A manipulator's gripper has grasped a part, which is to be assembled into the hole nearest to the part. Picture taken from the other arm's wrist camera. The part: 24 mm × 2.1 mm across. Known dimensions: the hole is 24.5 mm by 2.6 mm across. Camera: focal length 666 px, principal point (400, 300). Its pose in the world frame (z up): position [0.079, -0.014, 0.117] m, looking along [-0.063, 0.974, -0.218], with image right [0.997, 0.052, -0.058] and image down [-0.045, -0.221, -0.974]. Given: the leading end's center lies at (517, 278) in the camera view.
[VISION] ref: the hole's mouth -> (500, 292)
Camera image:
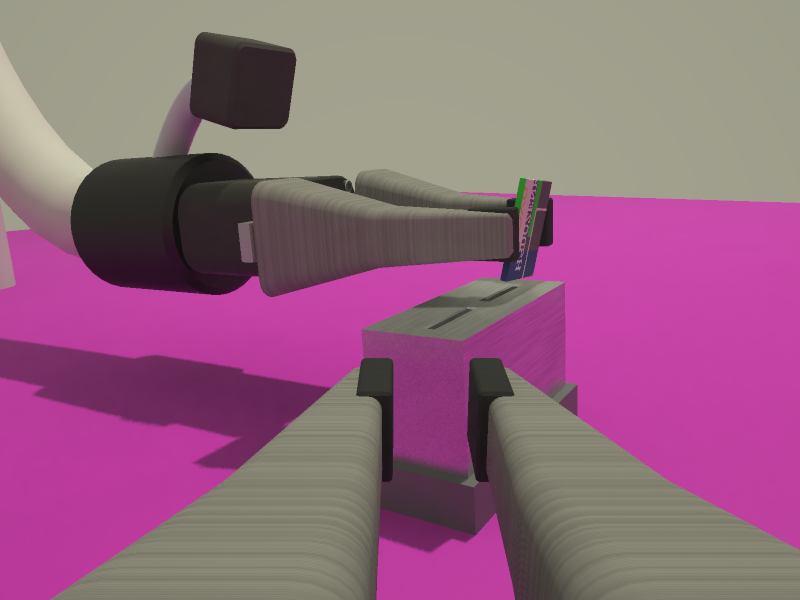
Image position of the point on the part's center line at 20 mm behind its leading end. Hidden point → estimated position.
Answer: (529, 217)

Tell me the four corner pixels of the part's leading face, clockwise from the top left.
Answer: (500, 280), (527, 274), (532, 276), (506, 282)

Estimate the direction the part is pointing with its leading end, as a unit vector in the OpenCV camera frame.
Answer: [-0.16, 0.96, 0.22]

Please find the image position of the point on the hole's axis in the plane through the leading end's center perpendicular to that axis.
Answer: (500, 281)

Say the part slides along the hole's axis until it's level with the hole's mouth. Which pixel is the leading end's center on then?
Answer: (517, 289)

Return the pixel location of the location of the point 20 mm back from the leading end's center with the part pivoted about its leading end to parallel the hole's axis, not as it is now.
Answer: (515, 216)

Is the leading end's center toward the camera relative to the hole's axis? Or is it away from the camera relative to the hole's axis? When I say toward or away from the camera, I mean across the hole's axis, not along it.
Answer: Away

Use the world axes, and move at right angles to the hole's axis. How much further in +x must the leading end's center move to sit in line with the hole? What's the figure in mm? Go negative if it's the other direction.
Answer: -6

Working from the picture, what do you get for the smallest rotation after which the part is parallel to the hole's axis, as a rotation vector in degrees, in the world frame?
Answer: [1, -12, 0]

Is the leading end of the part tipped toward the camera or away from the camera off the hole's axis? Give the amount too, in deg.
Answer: 2° toward

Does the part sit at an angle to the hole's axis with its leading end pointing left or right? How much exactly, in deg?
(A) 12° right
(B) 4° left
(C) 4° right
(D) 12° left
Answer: D

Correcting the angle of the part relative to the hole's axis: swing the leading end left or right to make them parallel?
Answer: Right

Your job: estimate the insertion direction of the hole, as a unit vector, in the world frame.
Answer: [0.00, 0.00, -1.00]

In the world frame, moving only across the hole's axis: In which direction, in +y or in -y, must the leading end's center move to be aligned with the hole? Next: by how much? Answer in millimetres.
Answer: 4 mm -y
